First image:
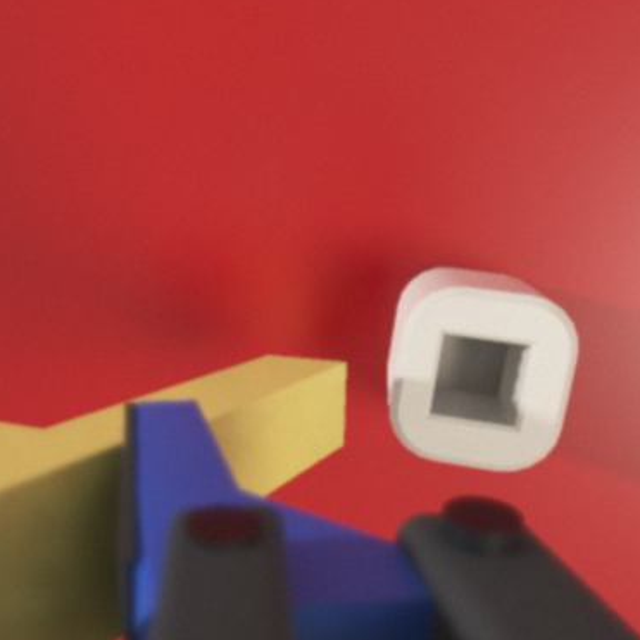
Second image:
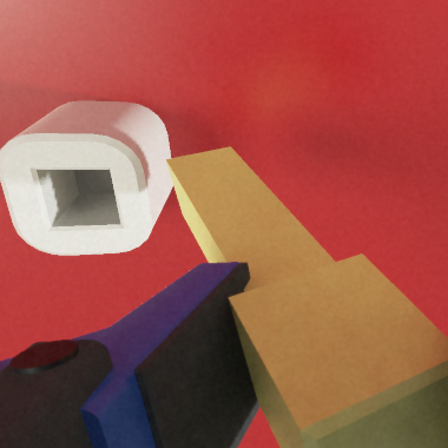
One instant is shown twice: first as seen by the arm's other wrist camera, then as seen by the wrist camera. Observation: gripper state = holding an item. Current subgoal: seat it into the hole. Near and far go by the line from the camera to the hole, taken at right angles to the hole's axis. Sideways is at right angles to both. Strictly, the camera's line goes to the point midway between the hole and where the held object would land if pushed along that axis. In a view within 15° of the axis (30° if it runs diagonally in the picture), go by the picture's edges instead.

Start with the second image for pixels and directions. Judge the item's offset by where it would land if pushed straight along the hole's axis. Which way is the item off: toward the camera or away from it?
Toward the camera, 18 mm.
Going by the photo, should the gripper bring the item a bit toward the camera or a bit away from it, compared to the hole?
A bit away from the camera, 18 mm.
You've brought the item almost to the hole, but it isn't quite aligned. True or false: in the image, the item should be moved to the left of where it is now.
True
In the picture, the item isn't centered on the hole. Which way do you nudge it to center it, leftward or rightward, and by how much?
Leftward, 18 mm
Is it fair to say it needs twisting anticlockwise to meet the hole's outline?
No
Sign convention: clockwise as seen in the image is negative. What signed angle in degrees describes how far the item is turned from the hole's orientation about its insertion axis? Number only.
7
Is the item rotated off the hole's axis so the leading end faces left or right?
Left
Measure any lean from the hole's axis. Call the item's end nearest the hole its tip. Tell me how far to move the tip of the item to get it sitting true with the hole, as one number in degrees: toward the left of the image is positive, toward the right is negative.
-15°
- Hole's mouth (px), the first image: [479, 381]
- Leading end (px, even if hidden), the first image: [307, 398]
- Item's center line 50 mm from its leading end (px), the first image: [115, 488]
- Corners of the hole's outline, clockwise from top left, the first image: [444, 334], [532, 346], [515, 428], [429, 415]
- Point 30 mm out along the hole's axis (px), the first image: [509, 440]
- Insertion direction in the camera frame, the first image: [0.21, -0.22, 0.95]
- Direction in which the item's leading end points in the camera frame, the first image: [0.50, -0.16, 0.85]
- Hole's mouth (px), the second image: [79, 199]
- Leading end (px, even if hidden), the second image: [205, 179]
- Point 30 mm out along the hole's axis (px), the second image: [20, 269]
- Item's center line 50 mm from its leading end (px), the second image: [283, 289]
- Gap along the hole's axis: 4 mm
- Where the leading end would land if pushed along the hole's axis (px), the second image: [208, 172]
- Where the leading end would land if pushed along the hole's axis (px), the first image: [309, 392]
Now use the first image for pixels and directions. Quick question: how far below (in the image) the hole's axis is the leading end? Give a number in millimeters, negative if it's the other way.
3
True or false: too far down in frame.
True
